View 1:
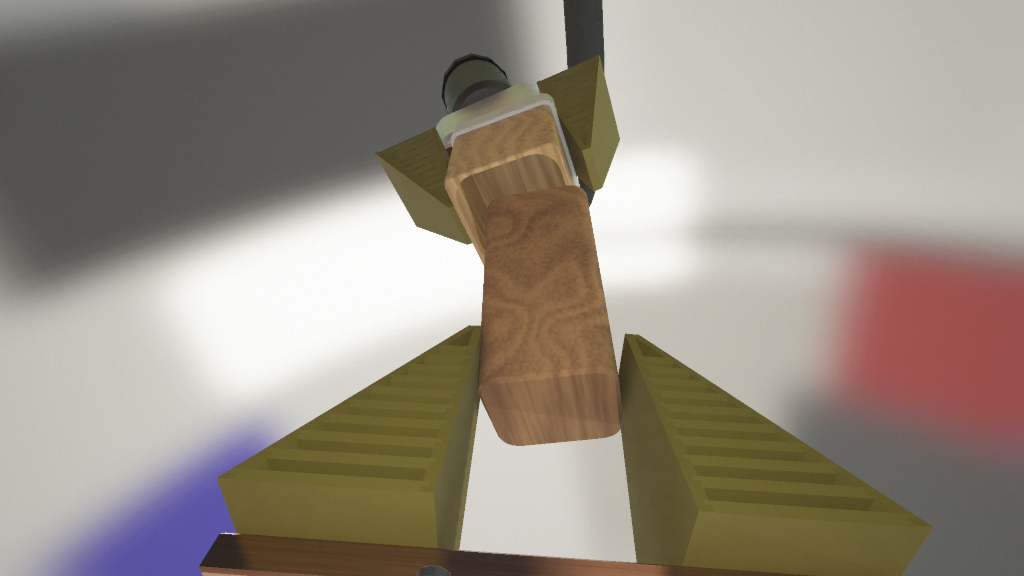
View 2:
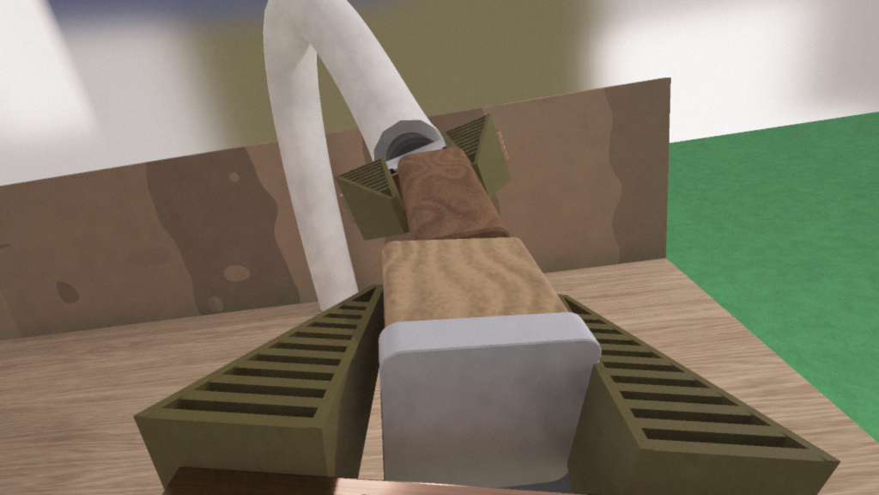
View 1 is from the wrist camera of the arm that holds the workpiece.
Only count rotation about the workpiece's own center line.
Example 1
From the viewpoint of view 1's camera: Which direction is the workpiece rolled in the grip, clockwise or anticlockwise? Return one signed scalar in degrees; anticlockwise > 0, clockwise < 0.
12
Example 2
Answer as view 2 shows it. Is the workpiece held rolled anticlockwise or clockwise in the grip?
clockwise
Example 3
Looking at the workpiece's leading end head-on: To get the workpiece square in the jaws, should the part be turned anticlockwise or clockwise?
anticlockwise
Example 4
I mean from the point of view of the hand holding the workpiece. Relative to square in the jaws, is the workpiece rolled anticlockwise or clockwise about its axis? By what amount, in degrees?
12° anticlockwise
